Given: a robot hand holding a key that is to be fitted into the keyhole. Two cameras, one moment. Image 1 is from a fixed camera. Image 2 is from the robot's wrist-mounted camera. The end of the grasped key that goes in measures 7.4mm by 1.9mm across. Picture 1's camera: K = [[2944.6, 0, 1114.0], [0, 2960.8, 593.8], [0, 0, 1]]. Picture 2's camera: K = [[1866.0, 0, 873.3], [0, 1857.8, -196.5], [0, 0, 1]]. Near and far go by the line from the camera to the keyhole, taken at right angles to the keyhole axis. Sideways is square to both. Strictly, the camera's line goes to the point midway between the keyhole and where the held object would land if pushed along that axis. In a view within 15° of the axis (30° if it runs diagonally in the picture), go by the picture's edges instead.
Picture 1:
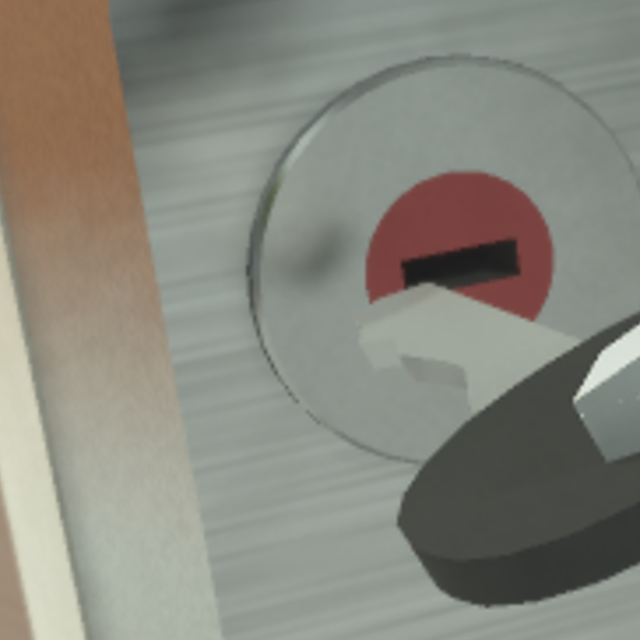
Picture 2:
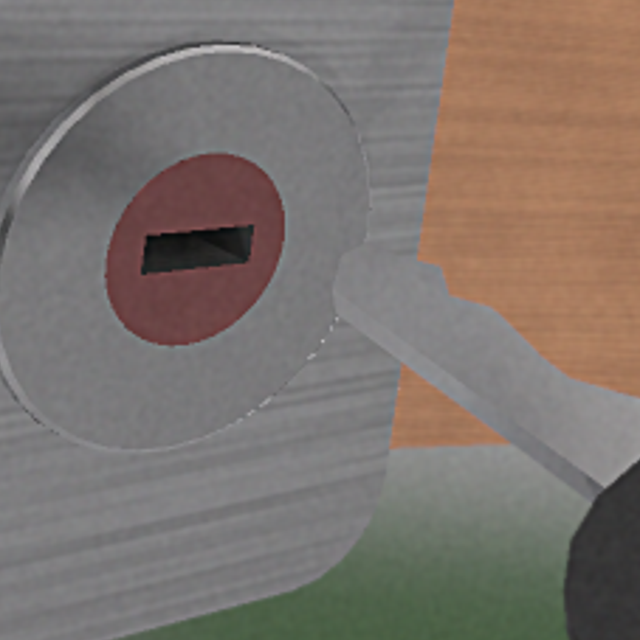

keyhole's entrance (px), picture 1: (461, 267)
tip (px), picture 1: (373, 319)
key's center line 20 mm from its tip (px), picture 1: (477, 364)
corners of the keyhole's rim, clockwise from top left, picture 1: (400, 260), (515, 237), (520, 275), (406, 299)
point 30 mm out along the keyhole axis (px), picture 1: (636, 390)
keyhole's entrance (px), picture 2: (198, 249)
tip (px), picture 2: (356, 259)
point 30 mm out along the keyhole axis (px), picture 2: (471, 385)
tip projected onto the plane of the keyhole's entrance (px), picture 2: (304, 236)
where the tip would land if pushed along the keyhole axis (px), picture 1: (342, 294)

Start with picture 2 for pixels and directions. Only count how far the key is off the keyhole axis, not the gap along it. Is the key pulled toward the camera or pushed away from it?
pushed

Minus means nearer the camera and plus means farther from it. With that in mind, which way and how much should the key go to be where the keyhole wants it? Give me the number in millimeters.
-7 mm

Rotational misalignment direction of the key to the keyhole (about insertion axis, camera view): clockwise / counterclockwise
counterclockwise

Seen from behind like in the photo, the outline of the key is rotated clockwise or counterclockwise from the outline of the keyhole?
counterclockwise

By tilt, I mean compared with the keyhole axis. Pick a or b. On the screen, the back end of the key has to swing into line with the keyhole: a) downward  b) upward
b

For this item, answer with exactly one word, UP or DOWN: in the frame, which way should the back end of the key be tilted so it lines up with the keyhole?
UP

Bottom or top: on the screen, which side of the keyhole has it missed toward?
top

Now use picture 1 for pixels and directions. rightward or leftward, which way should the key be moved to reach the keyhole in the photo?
rightward
